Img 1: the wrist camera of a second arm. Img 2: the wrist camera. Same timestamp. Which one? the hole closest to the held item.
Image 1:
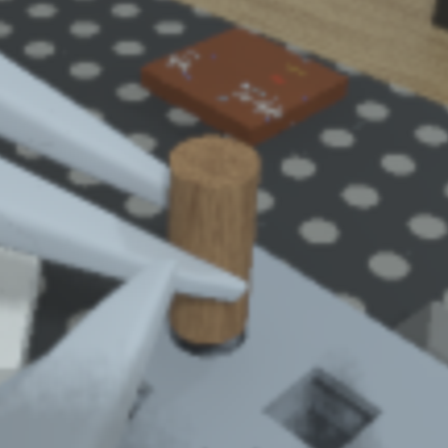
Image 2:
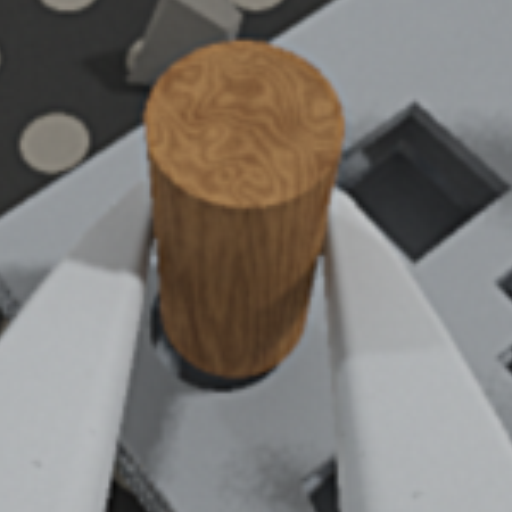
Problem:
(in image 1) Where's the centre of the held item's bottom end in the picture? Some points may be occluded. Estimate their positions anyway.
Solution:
[208, 315]
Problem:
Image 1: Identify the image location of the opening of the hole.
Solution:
[207, 328]
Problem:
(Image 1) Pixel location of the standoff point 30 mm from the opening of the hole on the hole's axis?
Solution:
[210, 256]
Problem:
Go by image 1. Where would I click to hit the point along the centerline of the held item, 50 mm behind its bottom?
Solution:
[213, 185]
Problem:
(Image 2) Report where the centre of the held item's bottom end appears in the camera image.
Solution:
[233, 306]
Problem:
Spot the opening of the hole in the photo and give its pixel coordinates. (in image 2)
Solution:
[220, 322]
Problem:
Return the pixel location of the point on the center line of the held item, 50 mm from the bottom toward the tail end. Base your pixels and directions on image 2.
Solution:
[242, 154]
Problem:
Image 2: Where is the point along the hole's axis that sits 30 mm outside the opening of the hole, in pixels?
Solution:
[222, 246]
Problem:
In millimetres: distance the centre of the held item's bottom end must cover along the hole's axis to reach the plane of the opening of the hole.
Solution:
8 mm
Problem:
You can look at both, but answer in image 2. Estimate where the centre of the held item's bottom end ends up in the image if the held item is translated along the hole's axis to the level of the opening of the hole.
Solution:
[232, 324]
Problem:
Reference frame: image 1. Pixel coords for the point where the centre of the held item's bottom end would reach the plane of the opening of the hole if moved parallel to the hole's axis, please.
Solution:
[207, 333]
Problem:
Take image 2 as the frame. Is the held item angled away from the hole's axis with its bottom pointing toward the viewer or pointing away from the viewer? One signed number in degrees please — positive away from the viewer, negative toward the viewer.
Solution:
0
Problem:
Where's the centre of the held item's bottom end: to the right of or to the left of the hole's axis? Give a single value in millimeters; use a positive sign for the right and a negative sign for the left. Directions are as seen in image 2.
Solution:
2
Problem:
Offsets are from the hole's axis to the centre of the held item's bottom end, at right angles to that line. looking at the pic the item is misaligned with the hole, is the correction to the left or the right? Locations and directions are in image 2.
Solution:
to the left
